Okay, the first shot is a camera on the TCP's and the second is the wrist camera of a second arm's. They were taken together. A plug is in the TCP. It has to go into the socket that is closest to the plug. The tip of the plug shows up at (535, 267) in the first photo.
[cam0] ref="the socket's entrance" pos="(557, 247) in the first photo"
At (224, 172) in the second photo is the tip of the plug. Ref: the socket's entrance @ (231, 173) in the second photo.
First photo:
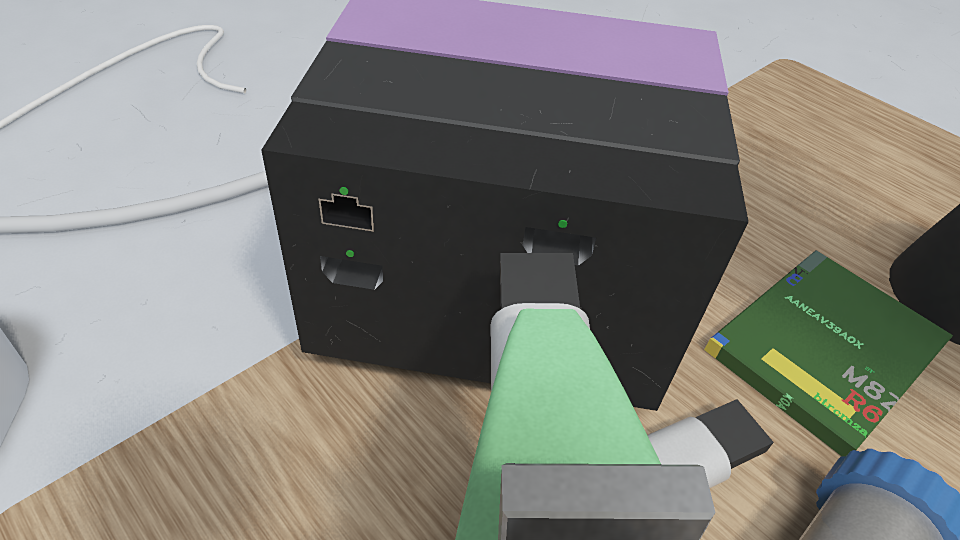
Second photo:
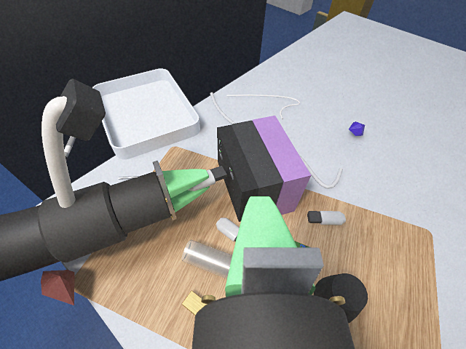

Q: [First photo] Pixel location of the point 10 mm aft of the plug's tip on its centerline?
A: (537, 299)

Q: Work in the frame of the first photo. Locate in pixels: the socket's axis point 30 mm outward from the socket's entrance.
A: (547, 347)

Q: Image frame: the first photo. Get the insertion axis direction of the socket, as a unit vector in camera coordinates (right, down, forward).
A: [0.15, -0.71, 0.69]

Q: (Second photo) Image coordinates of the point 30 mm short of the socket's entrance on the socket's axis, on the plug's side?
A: (208, 179)

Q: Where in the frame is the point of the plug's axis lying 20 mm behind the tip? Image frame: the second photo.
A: (209, 177)

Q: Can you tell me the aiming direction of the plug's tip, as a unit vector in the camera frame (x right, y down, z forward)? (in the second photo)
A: [0.90, -0.32, 0.28]

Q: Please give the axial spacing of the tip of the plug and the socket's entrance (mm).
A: 7.6 mm

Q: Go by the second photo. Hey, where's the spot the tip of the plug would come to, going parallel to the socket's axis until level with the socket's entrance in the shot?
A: (230, 171)

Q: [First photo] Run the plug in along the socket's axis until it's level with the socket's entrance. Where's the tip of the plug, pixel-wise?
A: (538, 244)

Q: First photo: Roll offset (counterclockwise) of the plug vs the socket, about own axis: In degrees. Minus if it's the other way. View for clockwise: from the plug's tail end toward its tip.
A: 4

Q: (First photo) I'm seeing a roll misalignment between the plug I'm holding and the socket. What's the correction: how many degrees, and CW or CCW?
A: 4° CW

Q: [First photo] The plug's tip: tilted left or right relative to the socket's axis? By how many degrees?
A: Left, 8 deg

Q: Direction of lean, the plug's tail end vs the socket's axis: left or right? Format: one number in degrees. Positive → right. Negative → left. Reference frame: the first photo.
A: 8

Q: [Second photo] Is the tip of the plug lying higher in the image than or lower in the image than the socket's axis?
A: Higher

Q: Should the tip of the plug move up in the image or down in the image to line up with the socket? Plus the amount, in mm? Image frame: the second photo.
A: Down, 3.8 mm
